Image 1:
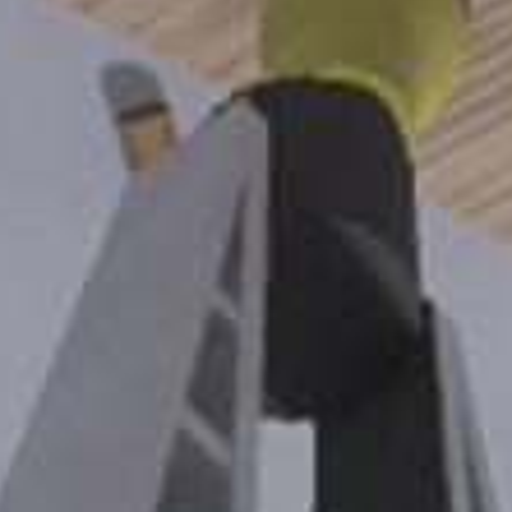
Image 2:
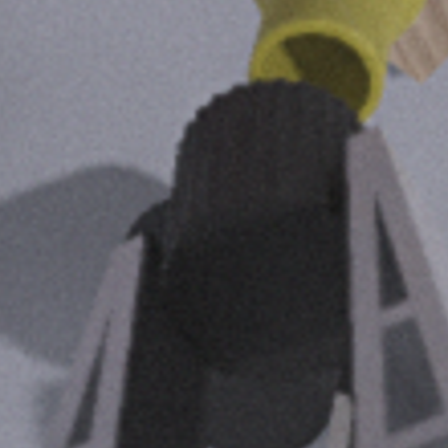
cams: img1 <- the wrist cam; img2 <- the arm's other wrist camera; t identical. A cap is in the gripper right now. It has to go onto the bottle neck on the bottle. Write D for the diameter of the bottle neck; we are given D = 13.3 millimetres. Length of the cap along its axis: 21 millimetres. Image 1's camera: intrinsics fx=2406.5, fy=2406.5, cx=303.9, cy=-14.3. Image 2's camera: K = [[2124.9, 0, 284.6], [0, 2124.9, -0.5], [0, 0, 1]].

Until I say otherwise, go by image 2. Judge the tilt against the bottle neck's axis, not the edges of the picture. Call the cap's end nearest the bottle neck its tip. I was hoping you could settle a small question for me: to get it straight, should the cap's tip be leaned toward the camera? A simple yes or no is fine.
Yes

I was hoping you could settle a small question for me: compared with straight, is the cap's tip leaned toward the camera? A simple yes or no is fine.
No

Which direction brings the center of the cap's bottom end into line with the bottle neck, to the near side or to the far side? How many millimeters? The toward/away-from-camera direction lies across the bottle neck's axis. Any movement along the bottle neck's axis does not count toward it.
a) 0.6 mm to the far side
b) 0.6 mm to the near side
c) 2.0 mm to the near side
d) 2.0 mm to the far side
c

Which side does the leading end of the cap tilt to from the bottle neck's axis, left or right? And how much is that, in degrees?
left, 6°

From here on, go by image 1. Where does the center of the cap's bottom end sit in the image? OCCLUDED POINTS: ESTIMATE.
(299, 176)

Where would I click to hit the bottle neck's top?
(337, 136)

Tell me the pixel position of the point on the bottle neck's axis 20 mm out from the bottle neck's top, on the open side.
(314, 235)

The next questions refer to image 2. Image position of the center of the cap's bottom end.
(276, 167)

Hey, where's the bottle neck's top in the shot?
(315, 81)

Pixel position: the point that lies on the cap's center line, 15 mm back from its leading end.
(274, 254)

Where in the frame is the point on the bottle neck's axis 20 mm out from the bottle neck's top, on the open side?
(289, 199)

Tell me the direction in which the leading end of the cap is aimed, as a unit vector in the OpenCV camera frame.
[0.01, -0.42, 0.91]

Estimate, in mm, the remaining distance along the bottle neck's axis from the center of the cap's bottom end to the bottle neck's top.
12.8 mm

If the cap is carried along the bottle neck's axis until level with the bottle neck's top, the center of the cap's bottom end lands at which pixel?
(293, 93)

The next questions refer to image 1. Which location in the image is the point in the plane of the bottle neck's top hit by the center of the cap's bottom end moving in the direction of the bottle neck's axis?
(315, 116)
